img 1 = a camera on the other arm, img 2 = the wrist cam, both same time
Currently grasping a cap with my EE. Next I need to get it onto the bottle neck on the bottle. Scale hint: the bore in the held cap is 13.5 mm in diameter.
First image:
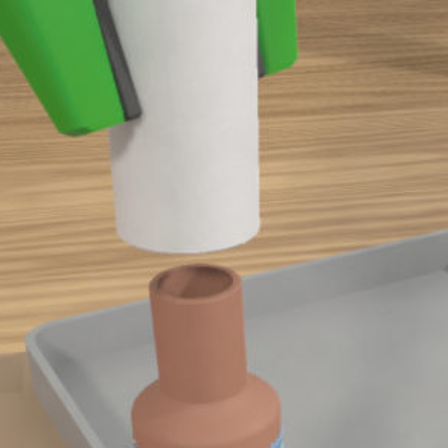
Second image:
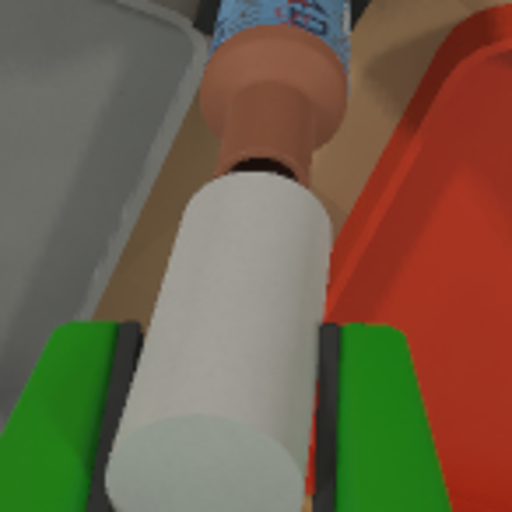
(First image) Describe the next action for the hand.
It's lined up and straight, so push it straight on.
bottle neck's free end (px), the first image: (195, 281)
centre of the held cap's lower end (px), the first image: (188, 229)
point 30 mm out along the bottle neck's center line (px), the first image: (173, 27)
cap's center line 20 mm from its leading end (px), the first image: (179, 55)
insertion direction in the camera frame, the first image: [0.02, 0.83, 0.55]
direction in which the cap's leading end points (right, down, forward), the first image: [-0.01, 0.85, 0.52]
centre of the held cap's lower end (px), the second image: (257, 231)
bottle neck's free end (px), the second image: (260, 190)
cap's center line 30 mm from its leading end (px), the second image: (207, 473)
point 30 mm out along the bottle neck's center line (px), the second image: (229, 405)
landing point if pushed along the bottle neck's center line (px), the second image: (263, 190)
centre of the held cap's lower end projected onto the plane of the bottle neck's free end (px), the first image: (193, 282)
